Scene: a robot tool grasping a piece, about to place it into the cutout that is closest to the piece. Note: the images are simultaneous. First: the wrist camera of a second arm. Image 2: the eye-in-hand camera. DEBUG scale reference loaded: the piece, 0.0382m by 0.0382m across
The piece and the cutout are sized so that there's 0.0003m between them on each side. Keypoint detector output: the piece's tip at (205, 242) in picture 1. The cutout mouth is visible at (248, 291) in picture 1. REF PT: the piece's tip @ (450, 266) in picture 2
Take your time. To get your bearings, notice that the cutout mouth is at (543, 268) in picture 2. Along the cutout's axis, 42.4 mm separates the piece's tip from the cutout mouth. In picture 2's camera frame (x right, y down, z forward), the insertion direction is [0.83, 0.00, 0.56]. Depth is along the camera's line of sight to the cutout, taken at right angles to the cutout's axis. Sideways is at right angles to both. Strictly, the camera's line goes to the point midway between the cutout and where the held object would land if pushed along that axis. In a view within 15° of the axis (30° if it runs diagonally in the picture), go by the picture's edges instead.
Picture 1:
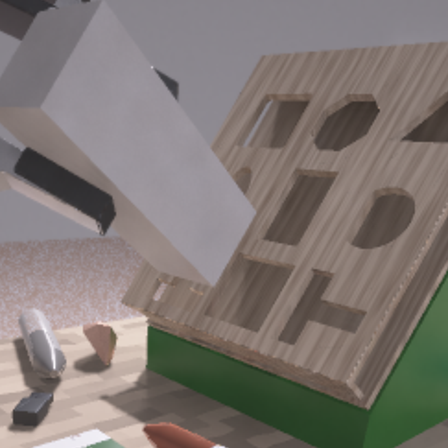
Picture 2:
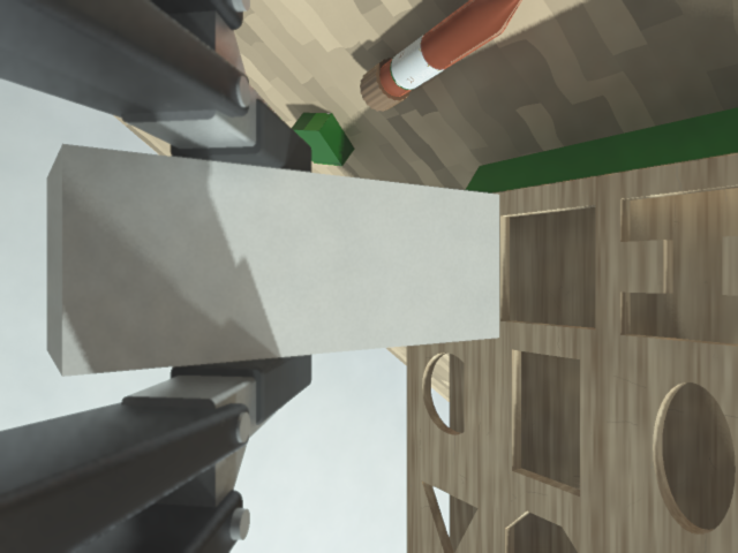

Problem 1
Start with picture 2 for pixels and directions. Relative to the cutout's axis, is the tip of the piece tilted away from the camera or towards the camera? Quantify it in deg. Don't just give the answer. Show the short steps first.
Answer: If it were straight, the piece would be seen about 48° from end-on
It's seen about 48° from end-on
Its rear end leans 48 - 48 = 0°
Final answer: 0°
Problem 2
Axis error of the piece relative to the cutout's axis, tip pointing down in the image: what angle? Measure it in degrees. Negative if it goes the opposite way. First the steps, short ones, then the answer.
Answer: Tip at (450, 266)
50 mm back along its center line: (297, 265)
If it were straight, that would be at (298, 265)
The difference has a component of 0.2 px up in the image
At about 4.07 px/mm, that's 0.2 / 4.07 = 0.0 mm
Its rear end leans asin(0.0 / 50) = 0° that way
Final answer: 0
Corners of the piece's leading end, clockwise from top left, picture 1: (196, 202), (256, 212), (213, 287), (157, 270)
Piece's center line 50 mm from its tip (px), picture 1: (138, 168)
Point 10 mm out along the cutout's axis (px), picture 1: (238, 280)
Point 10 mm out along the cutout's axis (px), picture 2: (524, 267)
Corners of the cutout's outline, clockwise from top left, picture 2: (500, 215), (595, 204), (595, 329), (500, 321)
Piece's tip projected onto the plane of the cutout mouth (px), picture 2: (543, 267)
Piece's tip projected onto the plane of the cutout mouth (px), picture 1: (248, 291)
